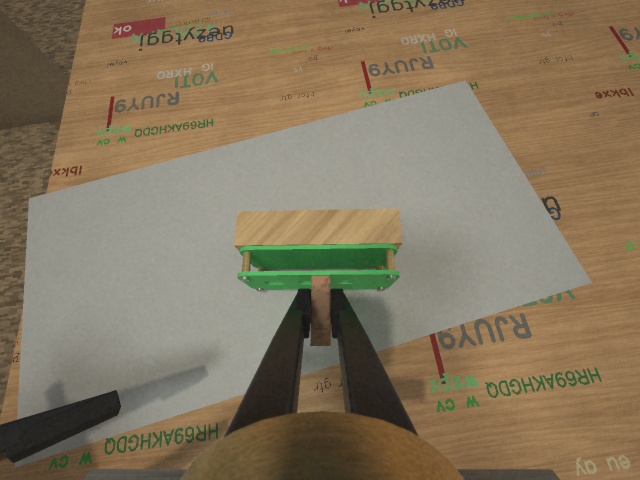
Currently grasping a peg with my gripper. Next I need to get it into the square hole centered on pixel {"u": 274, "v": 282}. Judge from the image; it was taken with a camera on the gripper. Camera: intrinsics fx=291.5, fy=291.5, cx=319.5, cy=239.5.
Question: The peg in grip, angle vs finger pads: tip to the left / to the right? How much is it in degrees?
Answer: 0°
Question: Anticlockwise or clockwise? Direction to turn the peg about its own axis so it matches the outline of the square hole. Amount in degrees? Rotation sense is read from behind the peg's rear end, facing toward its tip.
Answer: 2° anticlockwise
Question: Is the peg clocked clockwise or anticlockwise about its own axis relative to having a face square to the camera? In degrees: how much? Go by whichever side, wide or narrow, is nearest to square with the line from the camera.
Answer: 0°
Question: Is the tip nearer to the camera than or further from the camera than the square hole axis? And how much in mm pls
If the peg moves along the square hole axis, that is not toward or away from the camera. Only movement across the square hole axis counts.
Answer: Can't tell exactly from this view: probably between 36 mm nearer and 22 mm nearer. I'd look again from closer, or from another side.
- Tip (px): (320, 277)
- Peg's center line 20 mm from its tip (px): (320, 313)
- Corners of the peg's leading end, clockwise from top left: (310, 275), (330, 275), (329, 279), (311, 279)
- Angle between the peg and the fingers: 58°
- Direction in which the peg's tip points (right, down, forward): [0.00, -0.94, 0.33]
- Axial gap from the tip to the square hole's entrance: 1 mm
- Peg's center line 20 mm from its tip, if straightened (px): (320, 313)
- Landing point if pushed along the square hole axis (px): (320, 275)
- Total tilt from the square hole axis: 0°
